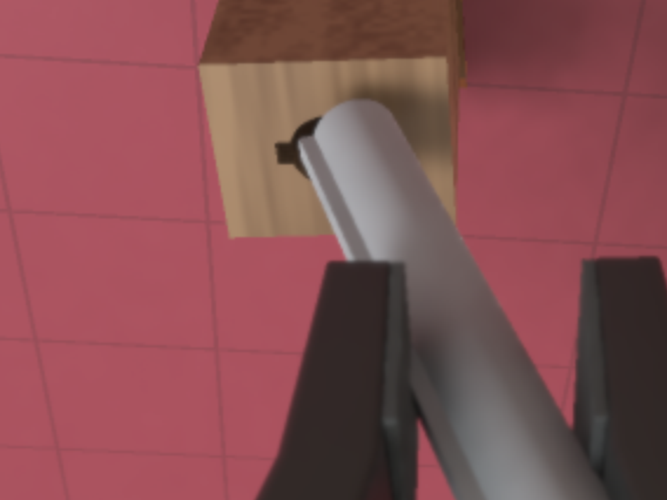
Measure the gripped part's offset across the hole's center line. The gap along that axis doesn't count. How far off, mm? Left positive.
-1.9 mm

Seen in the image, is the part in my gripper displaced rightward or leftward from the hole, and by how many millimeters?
Rightward, 1.9 mm

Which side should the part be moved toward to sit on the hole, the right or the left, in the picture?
left

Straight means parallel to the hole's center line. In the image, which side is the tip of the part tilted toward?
Left

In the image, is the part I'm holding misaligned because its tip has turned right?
No

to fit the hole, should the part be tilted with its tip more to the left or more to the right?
right

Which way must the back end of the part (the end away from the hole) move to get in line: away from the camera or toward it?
Away from the camera

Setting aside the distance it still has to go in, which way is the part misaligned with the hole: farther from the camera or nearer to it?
Nearer
